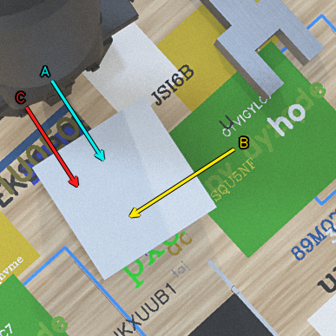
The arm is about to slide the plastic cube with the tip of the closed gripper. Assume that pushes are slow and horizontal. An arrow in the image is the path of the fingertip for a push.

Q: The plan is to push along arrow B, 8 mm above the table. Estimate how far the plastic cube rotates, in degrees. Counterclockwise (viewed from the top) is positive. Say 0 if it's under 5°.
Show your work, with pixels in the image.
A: The push goes from [233, 149] to [131, 215].
In the image, it goes mostly left.
The center of mass is at [122, 191].
The push's line passes below the center of mass.
Pushing left, below the center of mass, turns it clockwise.
Answer: -25
